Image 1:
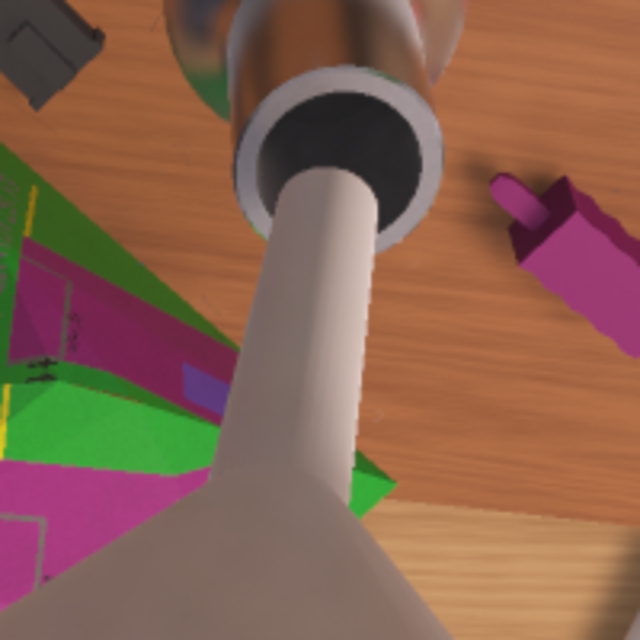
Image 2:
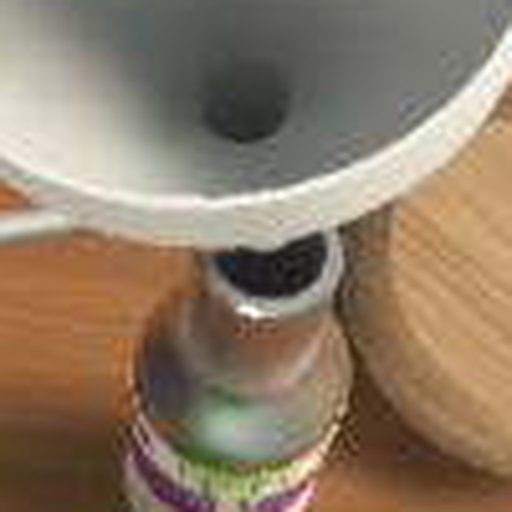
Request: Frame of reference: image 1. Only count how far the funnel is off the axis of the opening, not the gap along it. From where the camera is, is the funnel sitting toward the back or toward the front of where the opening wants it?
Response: front
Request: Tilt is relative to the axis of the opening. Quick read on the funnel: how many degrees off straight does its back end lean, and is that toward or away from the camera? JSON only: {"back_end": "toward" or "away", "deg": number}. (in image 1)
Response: {"back_end": "away", "deg": 8}
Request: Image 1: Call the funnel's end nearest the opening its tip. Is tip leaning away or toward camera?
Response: toward
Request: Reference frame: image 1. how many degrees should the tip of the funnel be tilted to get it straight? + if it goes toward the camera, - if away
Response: -8°
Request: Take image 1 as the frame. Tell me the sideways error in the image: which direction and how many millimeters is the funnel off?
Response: Left, 2 mm
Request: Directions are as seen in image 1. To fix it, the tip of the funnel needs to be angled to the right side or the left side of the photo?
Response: It needs to be angled to the left side.
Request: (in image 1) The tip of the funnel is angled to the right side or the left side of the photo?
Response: It is angled to the right side.
